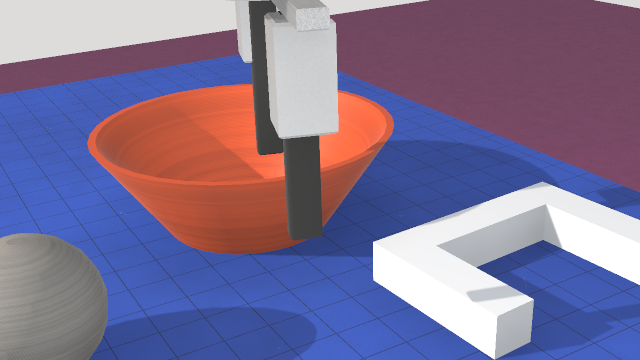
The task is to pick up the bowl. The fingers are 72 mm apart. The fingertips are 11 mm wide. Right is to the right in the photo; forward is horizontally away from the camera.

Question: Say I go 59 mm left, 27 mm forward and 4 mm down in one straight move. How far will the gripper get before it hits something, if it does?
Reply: All the way
